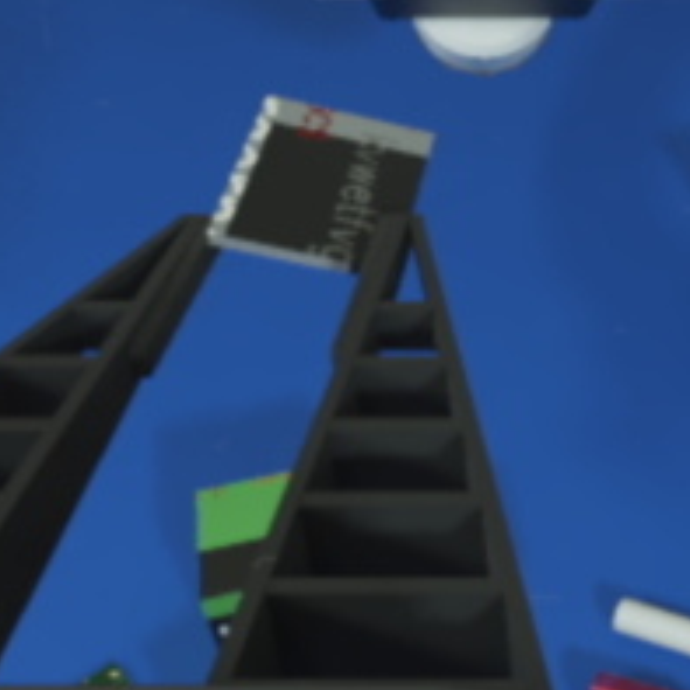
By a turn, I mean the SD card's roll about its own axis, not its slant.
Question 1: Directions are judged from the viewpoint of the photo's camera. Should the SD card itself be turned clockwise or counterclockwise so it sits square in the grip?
counterclockwise
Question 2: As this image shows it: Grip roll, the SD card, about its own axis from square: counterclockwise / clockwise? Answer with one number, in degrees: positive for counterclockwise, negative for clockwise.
-16.0
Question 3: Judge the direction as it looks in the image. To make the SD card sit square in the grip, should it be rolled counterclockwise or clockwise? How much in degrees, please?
counterclockwise, 16.0°
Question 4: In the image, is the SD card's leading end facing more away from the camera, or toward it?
away
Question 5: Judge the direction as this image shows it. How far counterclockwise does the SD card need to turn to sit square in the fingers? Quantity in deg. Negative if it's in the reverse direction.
16.0
